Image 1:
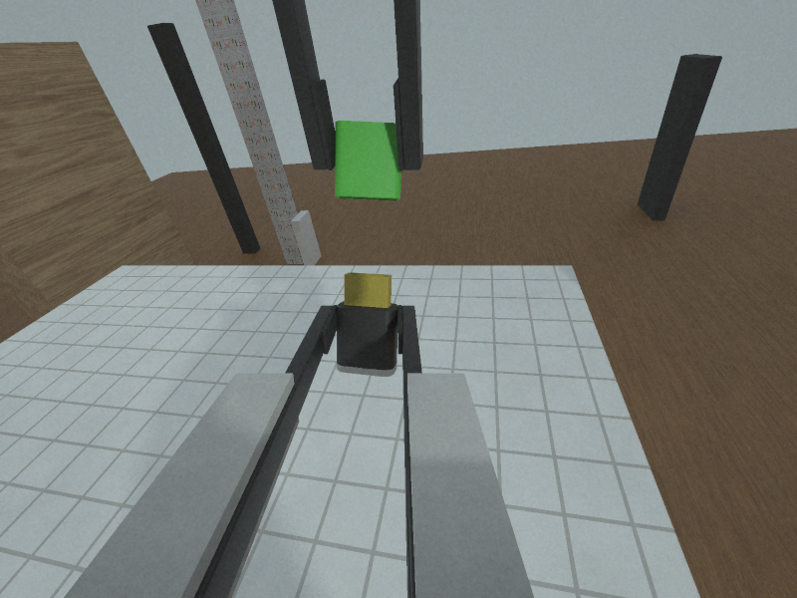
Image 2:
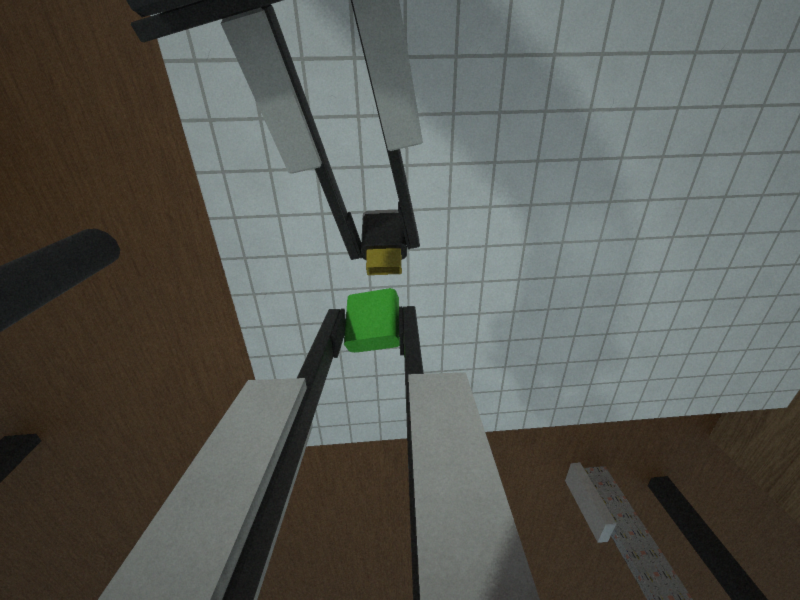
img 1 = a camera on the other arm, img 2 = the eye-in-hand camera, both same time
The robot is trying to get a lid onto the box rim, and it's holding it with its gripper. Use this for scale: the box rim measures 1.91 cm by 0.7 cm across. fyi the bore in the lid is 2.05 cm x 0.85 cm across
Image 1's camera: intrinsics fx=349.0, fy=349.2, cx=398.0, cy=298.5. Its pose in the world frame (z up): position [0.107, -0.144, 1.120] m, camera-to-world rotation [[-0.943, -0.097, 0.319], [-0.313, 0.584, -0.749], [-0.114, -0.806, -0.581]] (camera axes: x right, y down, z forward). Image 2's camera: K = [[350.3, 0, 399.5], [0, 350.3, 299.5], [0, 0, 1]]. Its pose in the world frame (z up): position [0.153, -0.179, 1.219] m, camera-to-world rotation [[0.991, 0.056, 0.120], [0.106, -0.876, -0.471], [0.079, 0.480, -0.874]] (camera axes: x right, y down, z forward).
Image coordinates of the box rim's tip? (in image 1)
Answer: (368,274)
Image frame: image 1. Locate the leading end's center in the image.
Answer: (368,198)
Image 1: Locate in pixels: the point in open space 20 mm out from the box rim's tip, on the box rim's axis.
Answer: (368,225)
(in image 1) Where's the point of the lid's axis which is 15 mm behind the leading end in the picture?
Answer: (369,154)
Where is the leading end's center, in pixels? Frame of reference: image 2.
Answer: (373,297)
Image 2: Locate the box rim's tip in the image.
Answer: (384,270)
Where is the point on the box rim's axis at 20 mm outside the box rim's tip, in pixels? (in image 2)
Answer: (384,300)
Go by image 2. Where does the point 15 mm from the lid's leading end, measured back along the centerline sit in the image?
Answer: (372,325)
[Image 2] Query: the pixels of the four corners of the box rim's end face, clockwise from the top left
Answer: (365,267), (401,265), (401,274), (367,275)
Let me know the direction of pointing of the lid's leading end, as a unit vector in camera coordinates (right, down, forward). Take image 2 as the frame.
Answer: [-0.02, -0.81, 0.58]
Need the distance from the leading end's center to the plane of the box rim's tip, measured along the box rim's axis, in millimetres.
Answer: 29.4
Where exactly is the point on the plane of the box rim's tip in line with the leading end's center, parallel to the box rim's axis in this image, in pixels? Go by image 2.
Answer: (374,250)
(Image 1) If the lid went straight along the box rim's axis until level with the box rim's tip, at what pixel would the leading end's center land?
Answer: (367,280)
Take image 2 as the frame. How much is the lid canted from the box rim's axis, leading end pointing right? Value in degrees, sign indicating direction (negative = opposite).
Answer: 0.2
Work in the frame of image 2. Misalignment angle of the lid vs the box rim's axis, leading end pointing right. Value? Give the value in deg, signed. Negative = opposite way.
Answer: 0.2
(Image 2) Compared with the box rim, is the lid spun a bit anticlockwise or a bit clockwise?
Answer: anticlockwise
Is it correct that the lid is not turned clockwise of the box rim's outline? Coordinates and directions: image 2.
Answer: Yes
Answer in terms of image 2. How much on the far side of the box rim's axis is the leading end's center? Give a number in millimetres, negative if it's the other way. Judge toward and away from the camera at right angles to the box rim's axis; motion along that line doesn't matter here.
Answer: -15.2
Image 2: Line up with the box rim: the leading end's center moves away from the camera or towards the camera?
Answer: Away
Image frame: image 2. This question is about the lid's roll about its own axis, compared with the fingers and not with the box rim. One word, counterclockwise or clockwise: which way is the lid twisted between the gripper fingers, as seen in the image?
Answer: counterclockwise
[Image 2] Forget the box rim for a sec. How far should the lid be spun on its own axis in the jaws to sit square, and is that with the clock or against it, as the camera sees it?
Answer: 11.8 degrees with the clock
